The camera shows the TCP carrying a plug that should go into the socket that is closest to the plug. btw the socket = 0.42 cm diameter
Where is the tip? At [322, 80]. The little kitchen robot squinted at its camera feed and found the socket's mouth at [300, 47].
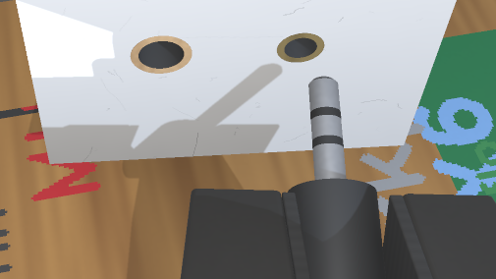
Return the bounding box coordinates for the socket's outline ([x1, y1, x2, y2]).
[284, 37, 317, 57]

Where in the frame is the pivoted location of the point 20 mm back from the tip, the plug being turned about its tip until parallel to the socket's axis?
[356, 235]

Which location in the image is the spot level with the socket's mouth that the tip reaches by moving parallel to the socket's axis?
[313, 37]

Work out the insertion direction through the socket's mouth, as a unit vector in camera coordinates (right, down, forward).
[-0.05, -0.75, 0.66]

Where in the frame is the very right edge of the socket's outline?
[316, 44]

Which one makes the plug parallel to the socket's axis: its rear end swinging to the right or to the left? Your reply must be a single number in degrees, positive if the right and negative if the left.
7

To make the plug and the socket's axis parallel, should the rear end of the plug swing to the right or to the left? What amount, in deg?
Right, 7°

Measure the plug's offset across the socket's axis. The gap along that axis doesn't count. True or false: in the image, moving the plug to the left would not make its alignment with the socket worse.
True

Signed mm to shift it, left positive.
1.9 mm

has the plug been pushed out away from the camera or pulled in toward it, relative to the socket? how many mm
pulled in toward the camera, 1.7 mm

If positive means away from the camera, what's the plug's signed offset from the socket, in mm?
-1.7 mm

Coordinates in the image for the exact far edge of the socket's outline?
[302, 57]

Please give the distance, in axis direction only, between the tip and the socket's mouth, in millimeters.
6.7 mm

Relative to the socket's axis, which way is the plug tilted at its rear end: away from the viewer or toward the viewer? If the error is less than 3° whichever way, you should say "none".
Away

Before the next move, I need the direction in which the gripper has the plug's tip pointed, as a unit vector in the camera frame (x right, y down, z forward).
[0.03, -0.85, 0.52]

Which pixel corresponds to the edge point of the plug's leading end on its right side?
[333, 79]

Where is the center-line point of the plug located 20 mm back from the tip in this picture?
[335, 247]

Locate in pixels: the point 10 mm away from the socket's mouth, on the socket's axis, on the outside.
[313, 114]

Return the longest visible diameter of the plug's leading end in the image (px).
21 px

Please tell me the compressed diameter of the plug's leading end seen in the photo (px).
9 px

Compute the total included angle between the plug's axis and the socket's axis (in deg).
11°
